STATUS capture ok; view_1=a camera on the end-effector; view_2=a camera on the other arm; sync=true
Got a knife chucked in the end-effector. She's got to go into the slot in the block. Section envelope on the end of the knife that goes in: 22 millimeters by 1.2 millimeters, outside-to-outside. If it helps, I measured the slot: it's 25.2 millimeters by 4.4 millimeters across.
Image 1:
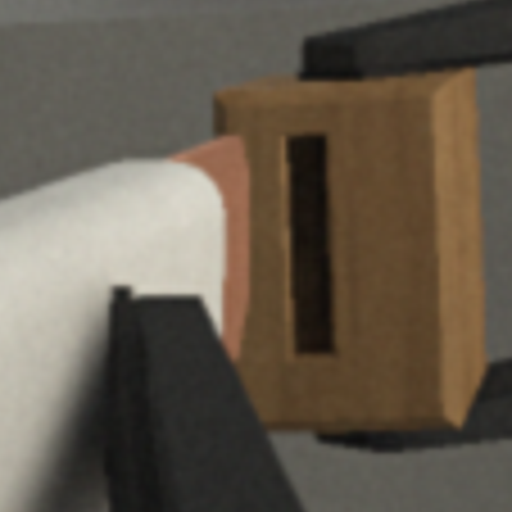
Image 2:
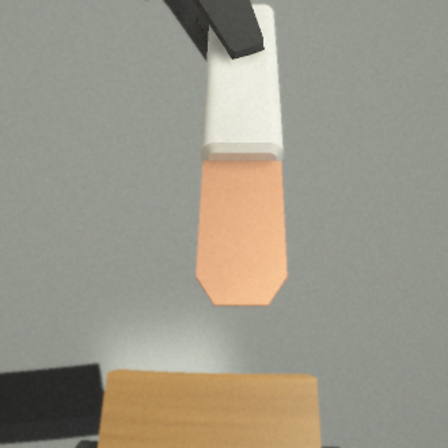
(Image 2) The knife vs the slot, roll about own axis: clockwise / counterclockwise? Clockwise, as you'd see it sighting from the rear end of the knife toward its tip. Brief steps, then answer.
Across its tip, its midline runs from (214, 305) to (267, 305)
Matched to the slot, that would run from (214, 304) to (267, 306)
So it's rolled about 2° clockwise
=> clockwise
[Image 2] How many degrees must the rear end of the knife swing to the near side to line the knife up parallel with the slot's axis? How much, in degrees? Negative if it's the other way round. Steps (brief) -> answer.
Tip at (241, 305)
50 mm back along its center line: (242, 153)
If it were straight, that would be at (240, 156)
The difference has a component of 2.7 px to the near side
At about 2.49 px/mm, that's 2.7 / 2.49 = 1.1 mm
Its rear end leans asin(1.1 / 50) = 1° that way, so its tip points to the far side
=> -1
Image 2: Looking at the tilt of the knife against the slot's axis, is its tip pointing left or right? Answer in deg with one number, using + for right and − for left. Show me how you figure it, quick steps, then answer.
Tip at (241, 305)
50 mm back along its center line: (242, 153)
If it were straight, that would be at (240, 156)
The difference has a component of 1.8 px right
At about 3.5 px/mm, that's 1.8 / 3.5 = 0.5 mm
Its rear end leans asin(0.5 / 50) = 1° that way, so its tip points left
=> -1
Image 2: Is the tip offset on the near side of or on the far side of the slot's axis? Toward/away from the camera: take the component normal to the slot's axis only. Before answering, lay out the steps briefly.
Tip at (241, 305), slot at (220, 402)
Gap along the axis ≈ 26.2 mm
Pushed straight in, it lands at (241, 406)
Its miss has a component of 4.0 px to the far side
Scale that way ≈ 1.84 px/mm
Offset = 4.0 / 1.84 = 2.2 mm
=> far side
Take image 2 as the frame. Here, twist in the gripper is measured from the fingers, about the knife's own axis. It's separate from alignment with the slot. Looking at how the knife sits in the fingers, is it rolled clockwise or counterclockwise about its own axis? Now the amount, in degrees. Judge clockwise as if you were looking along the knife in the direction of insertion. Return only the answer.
0°
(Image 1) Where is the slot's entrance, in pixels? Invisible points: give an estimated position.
(308, 247)
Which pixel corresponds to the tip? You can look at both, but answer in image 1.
(246, 237)
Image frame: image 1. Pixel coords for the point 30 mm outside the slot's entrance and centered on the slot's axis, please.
(261, 286)
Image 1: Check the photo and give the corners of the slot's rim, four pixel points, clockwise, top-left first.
(284, 137), (324, 135), (332, 356), (292, 357)
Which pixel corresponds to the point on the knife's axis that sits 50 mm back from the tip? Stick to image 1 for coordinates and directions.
(143, 307)
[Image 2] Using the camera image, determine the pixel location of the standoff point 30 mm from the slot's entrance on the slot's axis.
(222, 287)
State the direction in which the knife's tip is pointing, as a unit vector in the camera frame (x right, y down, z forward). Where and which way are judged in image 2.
[-0.04, 0.65, -0.76]
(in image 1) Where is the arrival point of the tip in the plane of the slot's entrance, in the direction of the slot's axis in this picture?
(288, 208)
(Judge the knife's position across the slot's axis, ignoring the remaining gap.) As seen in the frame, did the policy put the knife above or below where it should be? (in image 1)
Above
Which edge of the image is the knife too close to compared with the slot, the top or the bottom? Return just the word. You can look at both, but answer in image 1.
top
